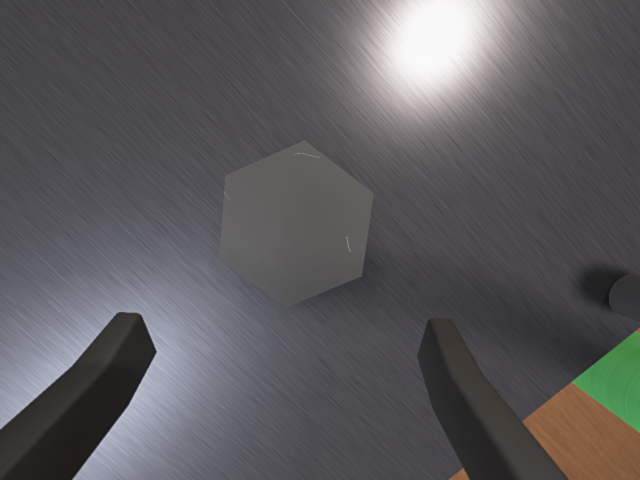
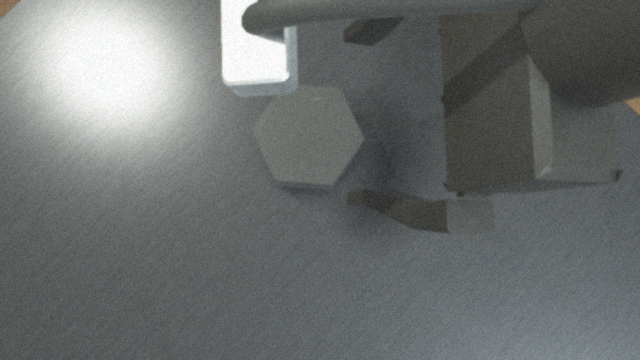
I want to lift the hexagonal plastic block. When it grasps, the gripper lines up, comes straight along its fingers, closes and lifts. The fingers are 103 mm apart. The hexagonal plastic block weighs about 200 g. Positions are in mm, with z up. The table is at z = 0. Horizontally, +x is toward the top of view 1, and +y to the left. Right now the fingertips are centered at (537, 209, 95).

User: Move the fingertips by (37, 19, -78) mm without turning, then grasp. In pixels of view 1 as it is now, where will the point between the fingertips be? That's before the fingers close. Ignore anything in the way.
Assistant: (266, 221)

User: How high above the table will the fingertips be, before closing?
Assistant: 17 mm

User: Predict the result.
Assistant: A finger hits the hexagonal plastic block on the way in.

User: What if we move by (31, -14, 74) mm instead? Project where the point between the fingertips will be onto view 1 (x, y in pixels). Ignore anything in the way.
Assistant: (333, 372)

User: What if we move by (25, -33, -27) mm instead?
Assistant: (364, 257)

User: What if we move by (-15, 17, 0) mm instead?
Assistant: (243, 373)

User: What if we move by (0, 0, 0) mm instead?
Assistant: (287, 337)
